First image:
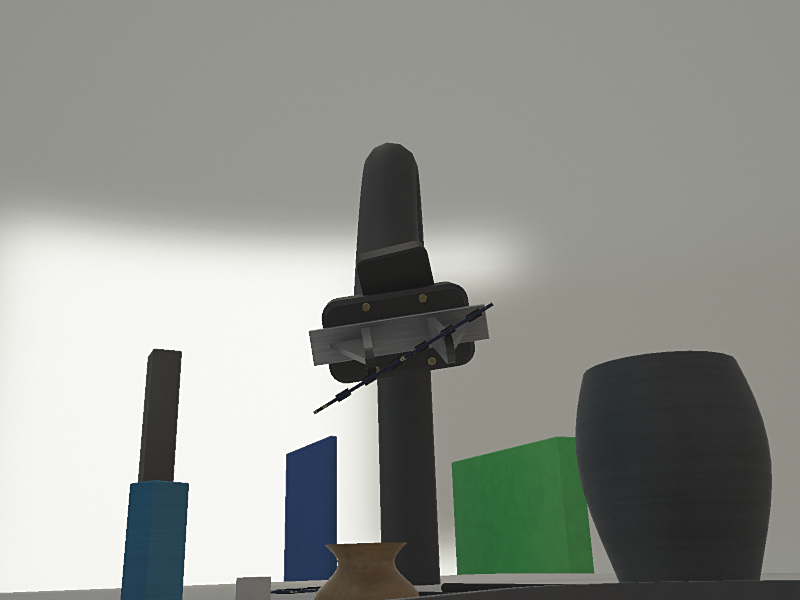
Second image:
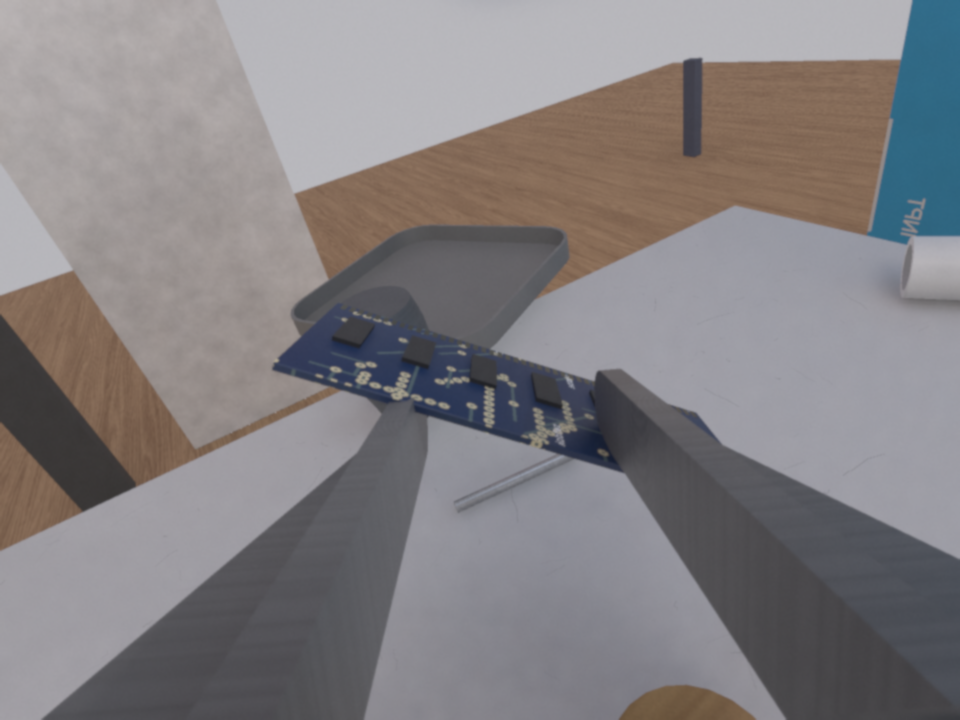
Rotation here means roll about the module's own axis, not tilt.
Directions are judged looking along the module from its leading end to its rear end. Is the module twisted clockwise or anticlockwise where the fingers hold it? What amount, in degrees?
Anticlockwise, 22°
